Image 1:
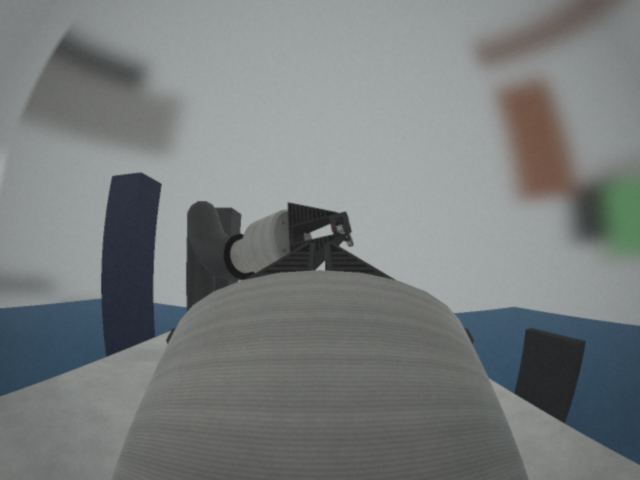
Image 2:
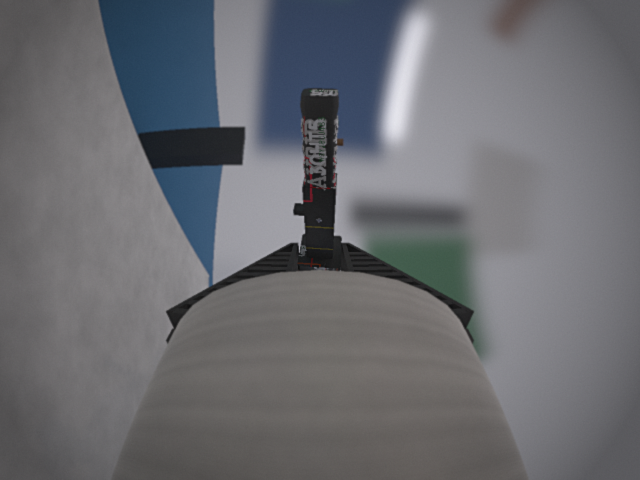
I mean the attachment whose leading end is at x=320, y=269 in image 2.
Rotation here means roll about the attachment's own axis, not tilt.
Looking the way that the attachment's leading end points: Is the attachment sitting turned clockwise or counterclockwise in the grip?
Clockwise

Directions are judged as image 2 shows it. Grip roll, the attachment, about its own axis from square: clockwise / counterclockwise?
Clockwise

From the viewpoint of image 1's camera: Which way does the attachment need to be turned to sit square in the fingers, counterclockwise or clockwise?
Clockwise

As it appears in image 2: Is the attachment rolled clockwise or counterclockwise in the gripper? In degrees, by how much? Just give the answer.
5 deg clockwise
